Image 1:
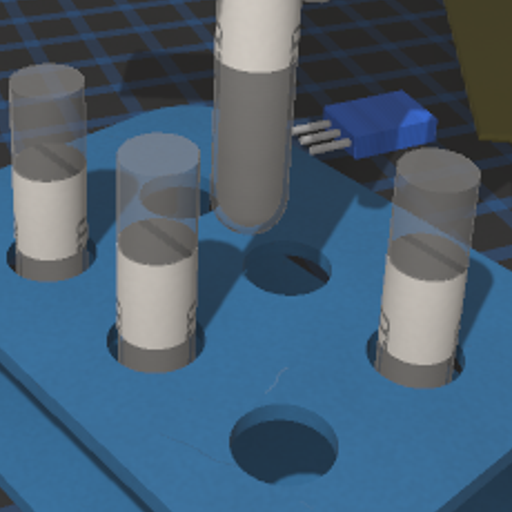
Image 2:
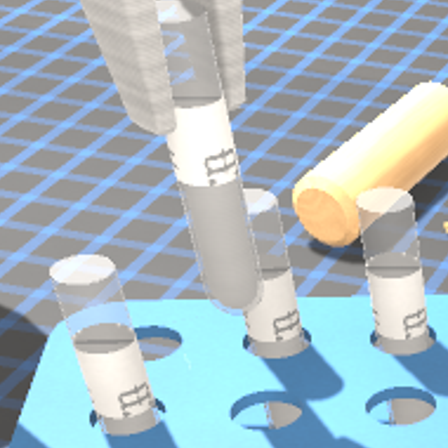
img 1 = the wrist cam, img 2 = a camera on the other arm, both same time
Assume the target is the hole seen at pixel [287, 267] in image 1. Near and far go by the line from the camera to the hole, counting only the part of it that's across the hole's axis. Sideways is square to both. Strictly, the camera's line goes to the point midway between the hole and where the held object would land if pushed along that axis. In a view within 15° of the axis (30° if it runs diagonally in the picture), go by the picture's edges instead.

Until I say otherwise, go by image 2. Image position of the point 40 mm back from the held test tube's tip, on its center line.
(174, 28)

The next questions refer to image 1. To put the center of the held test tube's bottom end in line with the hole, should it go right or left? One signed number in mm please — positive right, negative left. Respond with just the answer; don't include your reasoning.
4.8

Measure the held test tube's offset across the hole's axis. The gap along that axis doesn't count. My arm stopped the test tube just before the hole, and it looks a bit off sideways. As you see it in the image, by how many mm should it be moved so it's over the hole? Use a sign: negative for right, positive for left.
-4.8 mm

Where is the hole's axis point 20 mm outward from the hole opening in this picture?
(297, 120)

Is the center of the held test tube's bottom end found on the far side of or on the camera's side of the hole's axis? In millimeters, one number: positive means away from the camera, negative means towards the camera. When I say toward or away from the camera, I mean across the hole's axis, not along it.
-8.5

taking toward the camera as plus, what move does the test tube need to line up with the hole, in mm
-8.5 mm

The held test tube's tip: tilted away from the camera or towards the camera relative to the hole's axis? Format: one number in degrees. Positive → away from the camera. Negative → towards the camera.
0

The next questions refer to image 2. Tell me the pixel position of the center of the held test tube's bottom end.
(239, 310)

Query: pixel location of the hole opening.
(266, 410)

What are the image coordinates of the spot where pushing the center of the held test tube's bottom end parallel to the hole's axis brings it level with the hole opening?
(254, 376)

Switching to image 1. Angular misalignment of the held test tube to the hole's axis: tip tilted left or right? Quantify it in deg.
0 degrees

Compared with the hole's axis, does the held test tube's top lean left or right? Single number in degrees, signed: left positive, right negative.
0

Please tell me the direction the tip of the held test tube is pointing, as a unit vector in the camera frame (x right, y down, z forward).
[-0.05, 0.91, 0.40]

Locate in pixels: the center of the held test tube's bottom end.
(247, 227)

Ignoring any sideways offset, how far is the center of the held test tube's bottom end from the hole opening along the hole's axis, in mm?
11.2 mm

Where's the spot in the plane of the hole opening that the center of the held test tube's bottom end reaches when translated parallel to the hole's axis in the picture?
(243, 310)
